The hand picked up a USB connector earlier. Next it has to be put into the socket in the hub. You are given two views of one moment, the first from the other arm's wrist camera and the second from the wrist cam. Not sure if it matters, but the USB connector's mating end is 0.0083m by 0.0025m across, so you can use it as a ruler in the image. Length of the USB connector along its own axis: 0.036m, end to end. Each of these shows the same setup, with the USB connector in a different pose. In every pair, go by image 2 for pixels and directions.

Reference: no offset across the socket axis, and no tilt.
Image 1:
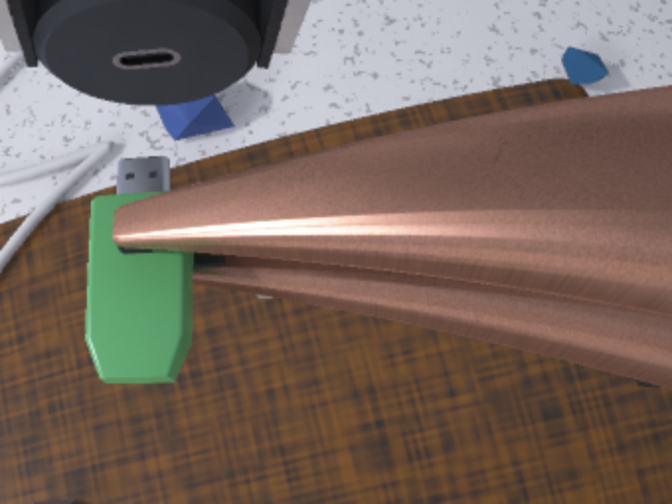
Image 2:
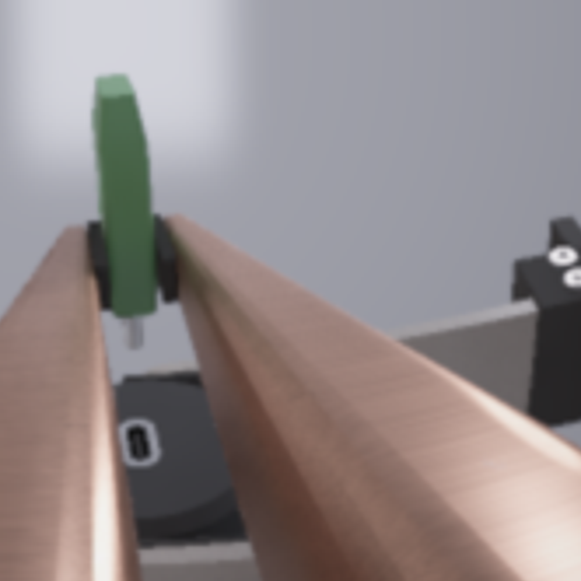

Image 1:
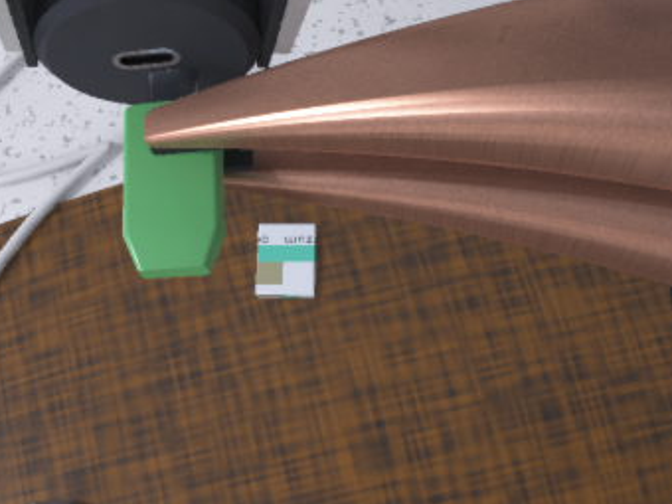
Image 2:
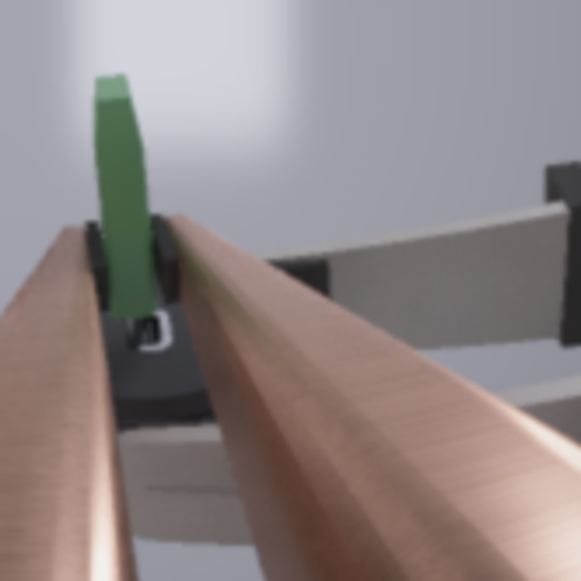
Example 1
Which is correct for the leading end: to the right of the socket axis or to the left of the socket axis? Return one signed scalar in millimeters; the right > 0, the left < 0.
-2.2
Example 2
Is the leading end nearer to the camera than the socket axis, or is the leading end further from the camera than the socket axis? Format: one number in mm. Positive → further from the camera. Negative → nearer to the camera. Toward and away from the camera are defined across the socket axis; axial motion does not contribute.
-3.9
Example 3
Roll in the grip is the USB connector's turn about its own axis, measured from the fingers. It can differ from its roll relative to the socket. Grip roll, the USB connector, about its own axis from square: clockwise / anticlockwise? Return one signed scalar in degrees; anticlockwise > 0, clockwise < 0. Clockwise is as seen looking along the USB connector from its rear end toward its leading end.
-3
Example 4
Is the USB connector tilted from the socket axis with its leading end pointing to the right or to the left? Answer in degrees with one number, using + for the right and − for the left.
+1
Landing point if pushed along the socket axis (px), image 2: [135, 345]
